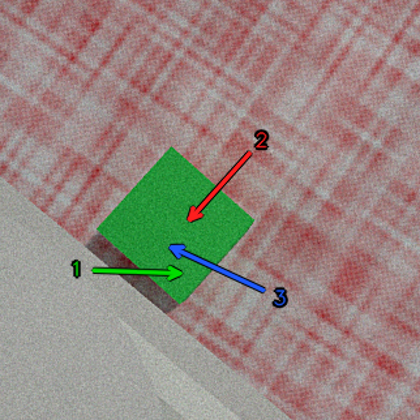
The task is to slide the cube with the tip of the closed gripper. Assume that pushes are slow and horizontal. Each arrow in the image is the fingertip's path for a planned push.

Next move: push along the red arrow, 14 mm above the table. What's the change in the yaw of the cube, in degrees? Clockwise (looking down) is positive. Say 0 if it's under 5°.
0
